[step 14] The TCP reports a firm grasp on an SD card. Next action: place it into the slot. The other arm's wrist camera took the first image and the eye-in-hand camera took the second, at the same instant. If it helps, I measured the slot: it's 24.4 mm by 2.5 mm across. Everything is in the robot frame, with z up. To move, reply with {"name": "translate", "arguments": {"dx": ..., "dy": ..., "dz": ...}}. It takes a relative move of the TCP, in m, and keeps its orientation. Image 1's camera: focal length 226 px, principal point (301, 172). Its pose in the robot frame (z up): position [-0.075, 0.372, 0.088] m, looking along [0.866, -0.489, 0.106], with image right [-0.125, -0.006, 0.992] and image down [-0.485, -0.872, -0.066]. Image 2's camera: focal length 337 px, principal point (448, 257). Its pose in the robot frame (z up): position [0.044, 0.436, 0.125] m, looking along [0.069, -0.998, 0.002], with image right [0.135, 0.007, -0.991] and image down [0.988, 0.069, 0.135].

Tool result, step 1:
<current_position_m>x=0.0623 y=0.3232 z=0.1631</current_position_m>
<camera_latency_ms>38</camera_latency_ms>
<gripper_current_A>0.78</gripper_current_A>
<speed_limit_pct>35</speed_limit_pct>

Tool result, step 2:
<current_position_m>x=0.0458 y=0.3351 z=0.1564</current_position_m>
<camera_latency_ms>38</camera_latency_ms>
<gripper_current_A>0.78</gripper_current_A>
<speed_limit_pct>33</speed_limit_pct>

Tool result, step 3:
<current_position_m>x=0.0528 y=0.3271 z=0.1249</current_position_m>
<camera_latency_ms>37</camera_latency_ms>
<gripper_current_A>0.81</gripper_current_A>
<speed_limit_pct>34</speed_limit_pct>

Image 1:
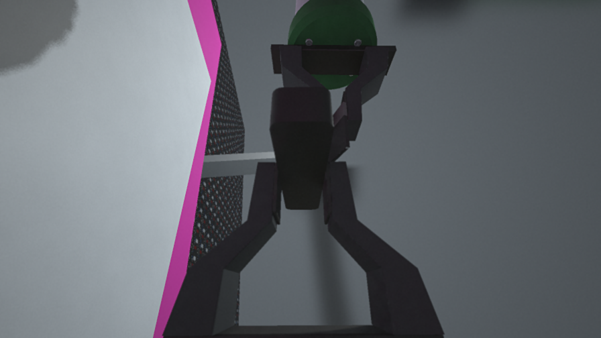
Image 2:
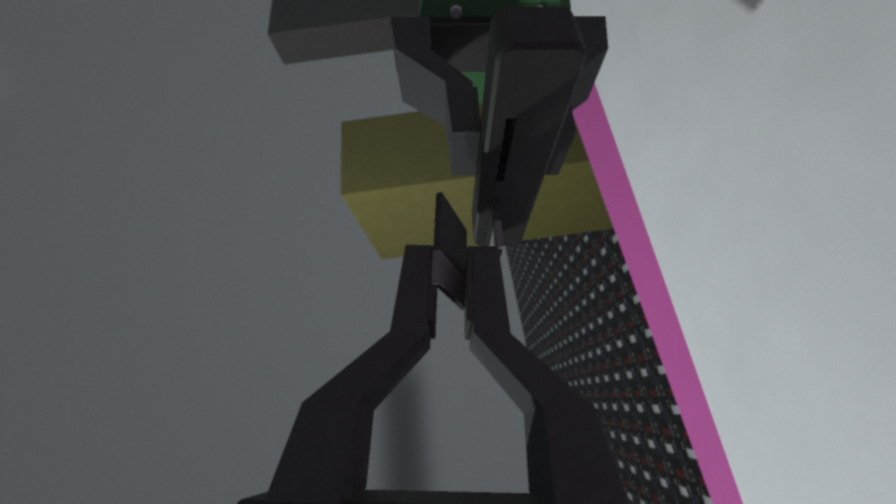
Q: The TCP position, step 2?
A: x=0.0458 y=0.3351 z=0.1564

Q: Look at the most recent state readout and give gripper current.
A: 0.81 A

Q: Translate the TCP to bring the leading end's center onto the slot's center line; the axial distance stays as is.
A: {"name": "translate", "arguments": {"dx": -0.0108, "dy": 0.0197, "dz": -0.0168}}
